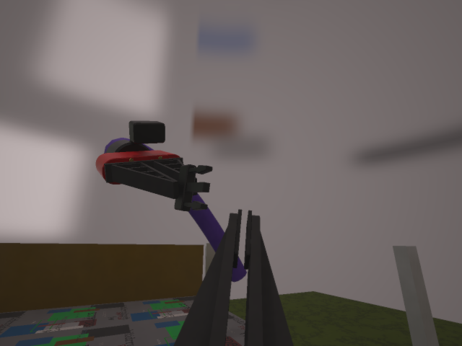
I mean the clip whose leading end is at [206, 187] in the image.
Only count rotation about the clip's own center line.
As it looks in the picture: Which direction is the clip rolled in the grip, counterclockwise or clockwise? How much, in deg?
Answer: Clockwise, 17 degrees

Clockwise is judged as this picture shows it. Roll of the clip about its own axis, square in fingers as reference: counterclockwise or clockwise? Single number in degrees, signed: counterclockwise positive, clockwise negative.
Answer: -17

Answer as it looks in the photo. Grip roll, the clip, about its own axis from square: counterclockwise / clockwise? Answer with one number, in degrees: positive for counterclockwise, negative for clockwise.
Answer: -17
